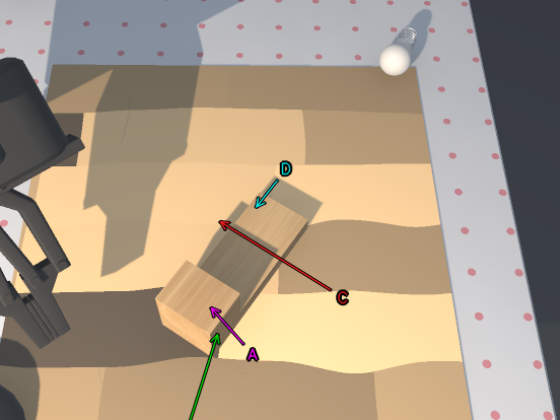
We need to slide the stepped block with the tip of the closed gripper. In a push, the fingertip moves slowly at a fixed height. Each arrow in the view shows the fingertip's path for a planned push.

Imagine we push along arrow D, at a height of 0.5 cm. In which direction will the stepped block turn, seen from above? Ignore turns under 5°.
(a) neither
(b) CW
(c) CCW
a
